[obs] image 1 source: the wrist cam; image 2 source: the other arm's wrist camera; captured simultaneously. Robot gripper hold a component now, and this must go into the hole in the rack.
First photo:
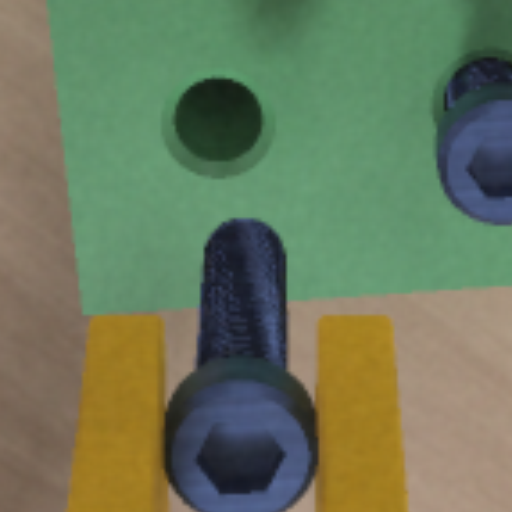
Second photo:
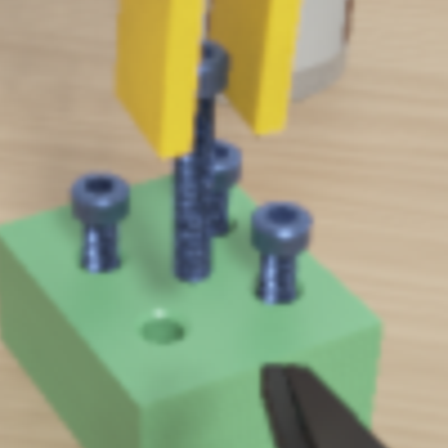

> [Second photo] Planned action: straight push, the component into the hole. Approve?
No. Move the component 4.2 mm to the left and 3.9 mm further from the camera. Then push it straight in.
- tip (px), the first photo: (244, 255)
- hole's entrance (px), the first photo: (218, 124)
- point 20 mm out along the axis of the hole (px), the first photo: (213, 219)
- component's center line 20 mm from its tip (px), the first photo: (242, 360)
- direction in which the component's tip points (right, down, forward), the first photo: [0.00, -0.39, 0.92]
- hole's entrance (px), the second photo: (162, 326)
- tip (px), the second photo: (191, 272)
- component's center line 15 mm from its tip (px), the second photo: (192, 183)
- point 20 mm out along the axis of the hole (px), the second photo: (164, 217)
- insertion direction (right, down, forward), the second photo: [0.03, 0.78, 0.63]
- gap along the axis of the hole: 13.0 mm
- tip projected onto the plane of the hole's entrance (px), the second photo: (189, 343)
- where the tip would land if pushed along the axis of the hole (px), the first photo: (245, 191)
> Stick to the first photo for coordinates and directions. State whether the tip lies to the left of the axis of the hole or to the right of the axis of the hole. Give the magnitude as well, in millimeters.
right, 2.2 mm
